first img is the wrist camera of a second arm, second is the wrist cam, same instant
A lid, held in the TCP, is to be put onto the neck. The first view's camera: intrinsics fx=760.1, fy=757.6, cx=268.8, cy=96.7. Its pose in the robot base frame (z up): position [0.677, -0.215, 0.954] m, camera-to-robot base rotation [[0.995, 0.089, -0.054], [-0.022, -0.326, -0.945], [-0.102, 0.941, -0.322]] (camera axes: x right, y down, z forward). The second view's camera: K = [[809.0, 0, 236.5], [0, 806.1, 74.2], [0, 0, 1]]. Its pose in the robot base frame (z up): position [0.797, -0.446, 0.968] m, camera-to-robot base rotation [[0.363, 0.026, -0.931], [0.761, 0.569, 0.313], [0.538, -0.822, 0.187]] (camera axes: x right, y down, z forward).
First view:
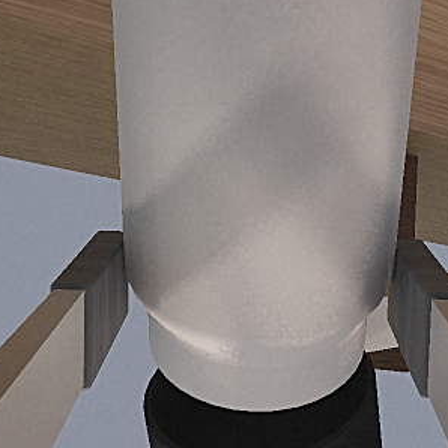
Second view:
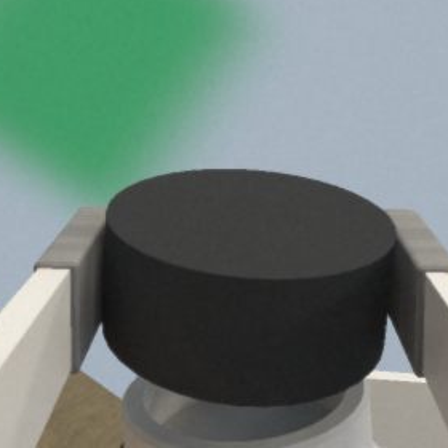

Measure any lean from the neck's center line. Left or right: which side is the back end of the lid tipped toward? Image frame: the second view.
Right
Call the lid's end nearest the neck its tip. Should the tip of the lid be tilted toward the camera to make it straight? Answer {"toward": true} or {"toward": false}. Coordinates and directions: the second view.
{"toward": true}
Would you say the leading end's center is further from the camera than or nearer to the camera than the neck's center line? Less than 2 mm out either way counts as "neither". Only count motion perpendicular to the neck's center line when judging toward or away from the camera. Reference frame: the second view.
neither
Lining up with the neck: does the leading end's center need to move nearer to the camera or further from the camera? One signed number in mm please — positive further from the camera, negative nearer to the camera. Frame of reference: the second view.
+0.6
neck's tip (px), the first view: [257, 335]
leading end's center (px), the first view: [259, 381]
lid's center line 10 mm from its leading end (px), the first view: [264, 423]
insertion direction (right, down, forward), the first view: [0.03, -0.93, -0.36]
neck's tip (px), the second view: [244, 386]
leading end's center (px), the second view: [243, 323]
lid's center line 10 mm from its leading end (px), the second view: [247, 268]
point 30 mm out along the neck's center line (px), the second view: [232, 214]
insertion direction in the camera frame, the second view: [0.07, 0.99, 0.09]
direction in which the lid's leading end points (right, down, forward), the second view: [-0.07, 0.98, 0.20]
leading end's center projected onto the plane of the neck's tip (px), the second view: [247, 387]
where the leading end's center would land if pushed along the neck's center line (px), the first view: [260, 336]
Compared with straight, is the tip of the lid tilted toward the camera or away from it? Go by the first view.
The tip is tilted 6° away from the camera.
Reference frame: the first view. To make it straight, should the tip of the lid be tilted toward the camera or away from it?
The tip should be tilted 6° toward the camera.
